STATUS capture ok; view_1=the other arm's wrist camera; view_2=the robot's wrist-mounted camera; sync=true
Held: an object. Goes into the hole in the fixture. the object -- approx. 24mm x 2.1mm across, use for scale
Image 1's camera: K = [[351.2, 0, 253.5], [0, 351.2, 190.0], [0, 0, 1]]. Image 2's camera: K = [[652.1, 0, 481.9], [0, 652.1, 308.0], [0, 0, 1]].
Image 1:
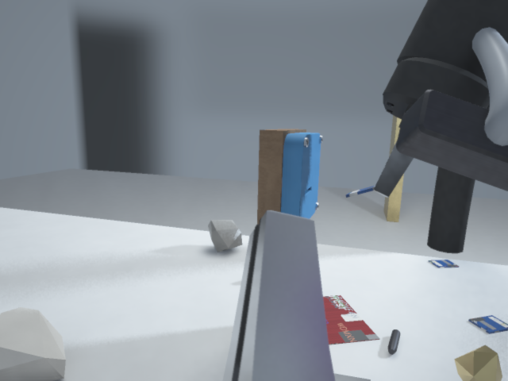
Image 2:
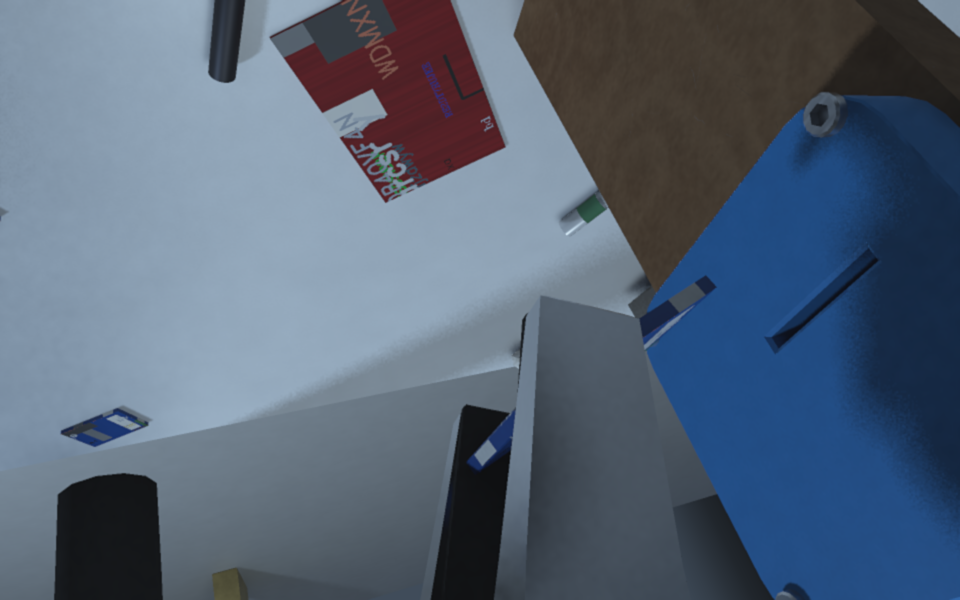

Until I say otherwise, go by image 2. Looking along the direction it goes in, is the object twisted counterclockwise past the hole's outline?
No.
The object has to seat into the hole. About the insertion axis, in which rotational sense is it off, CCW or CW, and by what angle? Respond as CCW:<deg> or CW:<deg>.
CW:5
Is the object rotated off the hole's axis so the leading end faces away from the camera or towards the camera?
away
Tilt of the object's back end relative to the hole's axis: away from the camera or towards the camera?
towards
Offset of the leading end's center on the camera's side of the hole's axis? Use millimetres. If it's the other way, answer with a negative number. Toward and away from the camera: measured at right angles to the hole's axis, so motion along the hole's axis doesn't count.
0.0
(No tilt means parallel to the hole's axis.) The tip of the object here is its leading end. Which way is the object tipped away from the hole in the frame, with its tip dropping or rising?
rising
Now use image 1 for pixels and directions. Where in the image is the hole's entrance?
(308, 191)
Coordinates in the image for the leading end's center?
(348, 194)
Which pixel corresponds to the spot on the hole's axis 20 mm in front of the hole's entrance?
(333, 193)
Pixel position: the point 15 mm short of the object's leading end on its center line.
(367, 189)
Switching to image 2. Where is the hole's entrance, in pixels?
(816, 303)
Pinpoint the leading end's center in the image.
(662, 325)
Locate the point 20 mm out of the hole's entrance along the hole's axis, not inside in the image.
(720, 317)
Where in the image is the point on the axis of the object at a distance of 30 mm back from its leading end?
(512, 428)
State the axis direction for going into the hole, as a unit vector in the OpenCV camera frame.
[0.92, -0.11, 0.38]
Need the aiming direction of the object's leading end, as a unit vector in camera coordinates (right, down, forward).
[0.75, -0.39, 0.54]
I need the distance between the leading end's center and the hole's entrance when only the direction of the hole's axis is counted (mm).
30.6 mm
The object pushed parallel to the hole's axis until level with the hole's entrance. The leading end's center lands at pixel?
(816, 302)
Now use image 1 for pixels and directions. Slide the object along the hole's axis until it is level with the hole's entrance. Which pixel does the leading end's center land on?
(308, 191)
